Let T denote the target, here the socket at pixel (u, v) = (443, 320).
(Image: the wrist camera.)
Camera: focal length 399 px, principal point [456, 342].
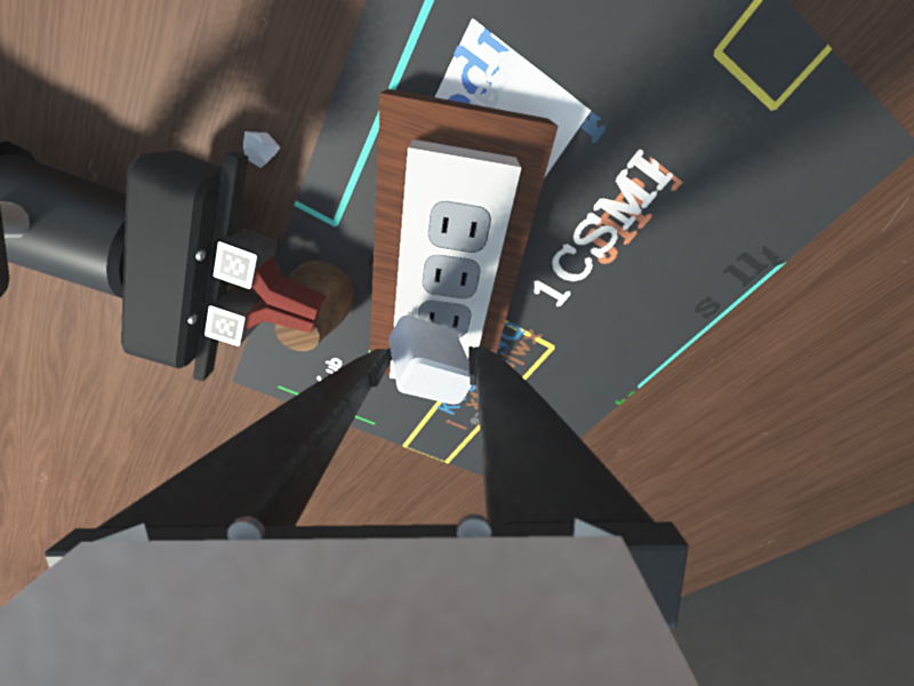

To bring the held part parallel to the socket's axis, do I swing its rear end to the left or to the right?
left
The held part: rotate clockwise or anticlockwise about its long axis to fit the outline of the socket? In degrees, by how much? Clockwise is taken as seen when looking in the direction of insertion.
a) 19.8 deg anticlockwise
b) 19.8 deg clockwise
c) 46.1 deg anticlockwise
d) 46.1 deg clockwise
a
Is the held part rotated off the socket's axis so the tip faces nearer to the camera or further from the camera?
further
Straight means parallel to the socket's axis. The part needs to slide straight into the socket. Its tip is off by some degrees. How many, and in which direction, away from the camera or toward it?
2.8 degrees, away from the camera.
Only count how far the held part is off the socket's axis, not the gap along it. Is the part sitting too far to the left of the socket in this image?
Yes
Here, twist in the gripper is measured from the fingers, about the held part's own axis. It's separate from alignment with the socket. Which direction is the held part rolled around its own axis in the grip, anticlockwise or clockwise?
clockwise
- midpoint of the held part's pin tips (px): [417, 319]
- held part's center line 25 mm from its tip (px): [426, 347]
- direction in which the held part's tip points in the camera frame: [-0.24, -0.56, 0.79]
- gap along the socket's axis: 1.9 mm
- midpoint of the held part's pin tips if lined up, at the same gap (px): [443, 322]
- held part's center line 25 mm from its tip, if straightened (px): [413, 349]
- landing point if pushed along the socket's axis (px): [418, 317]
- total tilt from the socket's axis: 14.3 deg
